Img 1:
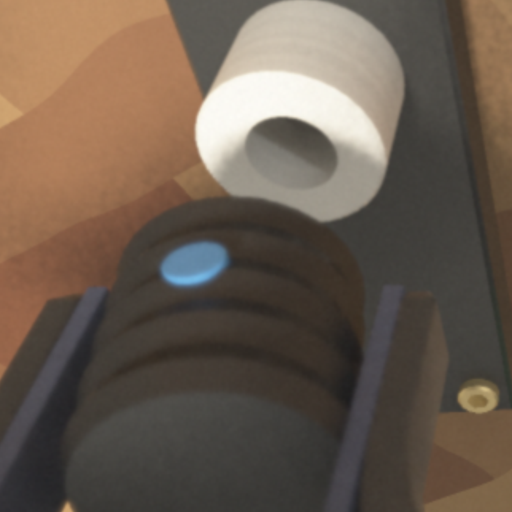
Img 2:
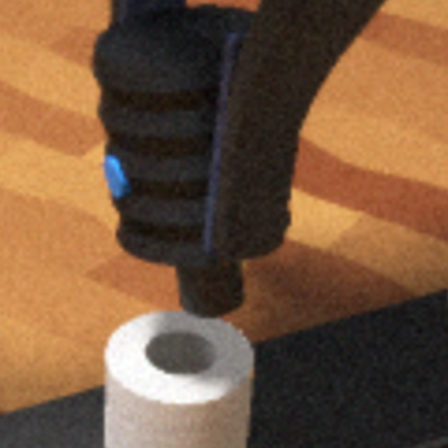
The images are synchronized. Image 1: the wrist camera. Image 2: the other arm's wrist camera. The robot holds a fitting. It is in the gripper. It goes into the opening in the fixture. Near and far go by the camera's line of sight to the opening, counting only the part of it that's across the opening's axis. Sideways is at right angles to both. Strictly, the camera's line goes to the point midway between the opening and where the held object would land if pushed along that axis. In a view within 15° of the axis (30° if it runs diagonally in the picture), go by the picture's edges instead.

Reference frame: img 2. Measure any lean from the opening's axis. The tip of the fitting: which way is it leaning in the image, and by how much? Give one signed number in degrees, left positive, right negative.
-9°
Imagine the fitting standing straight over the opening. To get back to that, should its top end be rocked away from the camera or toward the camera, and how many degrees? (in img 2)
Toward the camera, 6 degrees.
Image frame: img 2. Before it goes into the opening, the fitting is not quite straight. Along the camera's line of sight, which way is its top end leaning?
Away from the camera
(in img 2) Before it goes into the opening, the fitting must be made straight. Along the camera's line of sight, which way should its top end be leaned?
Toward the camera
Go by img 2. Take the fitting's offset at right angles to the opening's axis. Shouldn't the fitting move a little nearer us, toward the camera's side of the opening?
No
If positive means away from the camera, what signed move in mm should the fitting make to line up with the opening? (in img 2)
+1 mm
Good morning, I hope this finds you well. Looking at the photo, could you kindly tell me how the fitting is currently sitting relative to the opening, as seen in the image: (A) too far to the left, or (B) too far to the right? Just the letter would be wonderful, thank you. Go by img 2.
B
